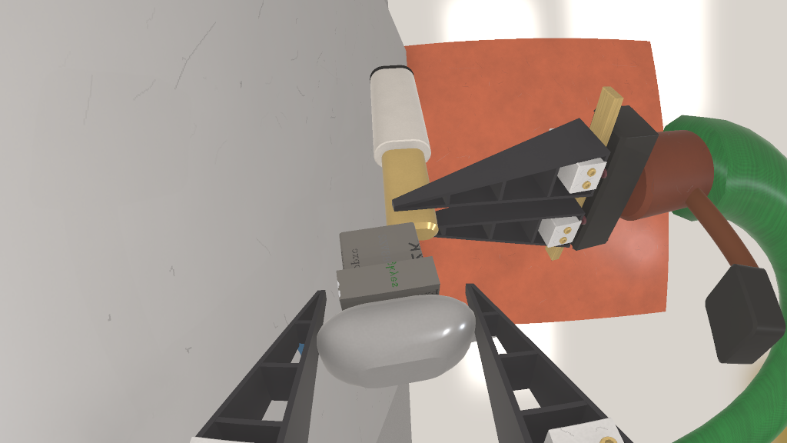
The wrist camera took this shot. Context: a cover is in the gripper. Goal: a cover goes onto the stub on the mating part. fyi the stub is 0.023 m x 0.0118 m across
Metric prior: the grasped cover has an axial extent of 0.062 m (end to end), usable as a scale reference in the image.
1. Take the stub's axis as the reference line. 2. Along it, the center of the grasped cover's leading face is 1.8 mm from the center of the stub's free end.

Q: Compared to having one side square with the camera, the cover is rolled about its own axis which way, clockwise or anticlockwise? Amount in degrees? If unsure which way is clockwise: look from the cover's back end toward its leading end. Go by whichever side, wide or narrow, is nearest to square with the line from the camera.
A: clockwise, 4°
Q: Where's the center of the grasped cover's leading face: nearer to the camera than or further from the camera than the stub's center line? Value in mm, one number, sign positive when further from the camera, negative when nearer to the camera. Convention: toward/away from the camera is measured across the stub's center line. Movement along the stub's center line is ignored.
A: 0.5
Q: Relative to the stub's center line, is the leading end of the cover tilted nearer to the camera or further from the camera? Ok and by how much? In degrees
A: nearer, 1°
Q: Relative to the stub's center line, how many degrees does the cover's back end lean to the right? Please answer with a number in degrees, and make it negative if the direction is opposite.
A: 6
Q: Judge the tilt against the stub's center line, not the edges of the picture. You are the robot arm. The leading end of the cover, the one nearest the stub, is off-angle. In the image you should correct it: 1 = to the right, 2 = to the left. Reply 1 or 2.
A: 1
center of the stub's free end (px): (413, 235)
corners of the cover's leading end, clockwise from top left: (338, 232), (414, 221), (413, 251), (344, 262)
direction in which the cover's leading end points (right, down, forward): [-0.17, -0.73, 0.66]
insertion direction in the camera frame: [-0.07, -0.73, 0.68]
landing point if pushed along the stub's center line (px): (377, 239)
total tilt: 6°
